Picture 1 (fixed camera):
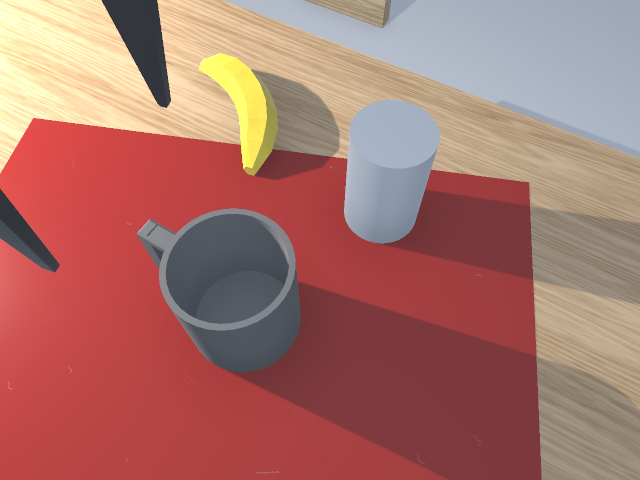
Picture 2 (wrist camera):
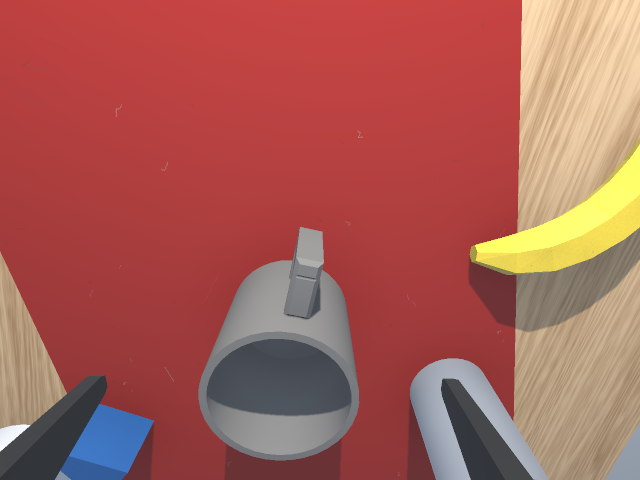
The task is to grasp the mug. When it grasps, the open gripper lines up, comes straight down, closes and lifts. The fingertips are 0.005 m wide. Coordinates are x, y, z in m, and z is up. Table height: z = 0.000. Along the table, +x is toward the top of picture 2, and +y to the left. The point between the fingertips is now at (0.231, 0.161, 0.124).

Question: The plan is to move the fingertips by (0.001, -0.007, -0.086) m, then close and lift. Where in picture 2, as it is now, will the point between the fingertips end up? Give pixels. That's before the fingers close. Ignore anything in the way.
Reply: (307, 259)

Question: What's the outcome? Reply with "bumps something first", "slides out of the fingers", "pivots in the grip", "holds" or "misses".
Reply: holds
